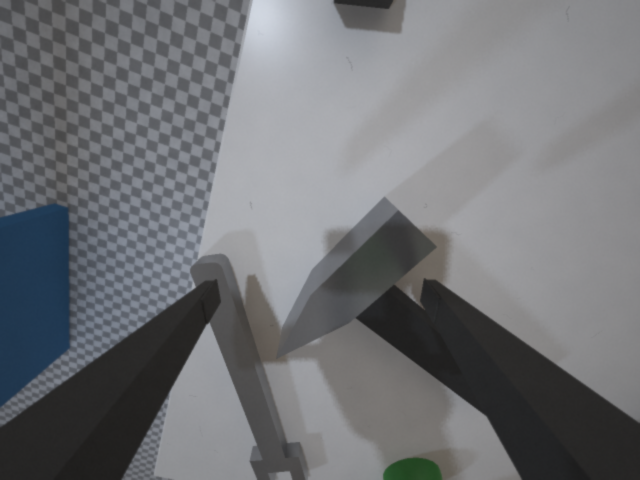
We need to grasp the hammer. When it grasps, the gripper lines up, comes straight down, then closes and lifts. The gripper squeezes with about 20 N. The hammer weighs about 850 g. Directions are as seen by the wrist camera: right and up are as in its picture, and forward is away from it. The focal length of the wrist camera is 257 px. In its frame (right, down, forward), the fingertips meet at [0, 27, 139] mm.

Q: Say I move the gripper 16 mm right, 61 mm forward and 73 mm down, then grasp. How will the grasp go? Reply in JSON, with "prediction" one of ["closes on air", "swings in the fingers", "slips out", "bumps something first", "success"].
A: {"prediction": "bumps something first"}

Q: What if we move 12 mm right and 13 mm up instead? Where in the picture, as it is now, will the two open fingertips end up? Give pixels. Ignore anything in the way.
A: [241, 265] and [443, 264]

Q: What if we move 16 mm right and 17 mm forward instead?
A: [256, 284] and [436, 284]

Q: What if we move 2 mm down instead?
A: [218, 294] and [421, 293]

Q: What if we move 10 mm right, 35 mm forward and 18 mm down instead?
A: [253, 307] and [415, 306]

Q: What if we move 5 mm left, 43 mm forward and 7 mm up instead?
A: [235, 268] and [389, 267]

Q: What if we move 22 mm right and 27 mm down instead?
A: [260, 341] and [462, 340]
